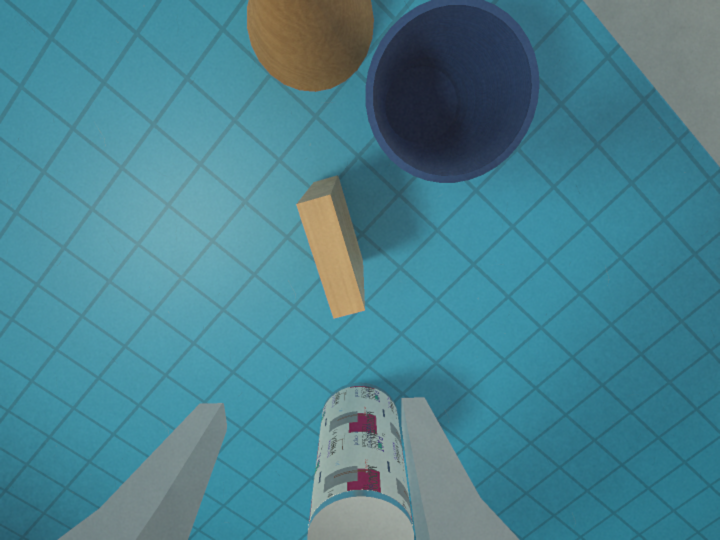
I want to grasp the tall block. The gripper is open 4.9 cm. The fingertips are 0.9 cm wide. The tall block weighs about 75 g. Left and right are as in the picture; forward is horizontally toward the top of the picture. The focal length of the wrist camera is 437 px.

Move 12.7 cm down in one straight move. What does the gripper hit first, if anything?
Nothing
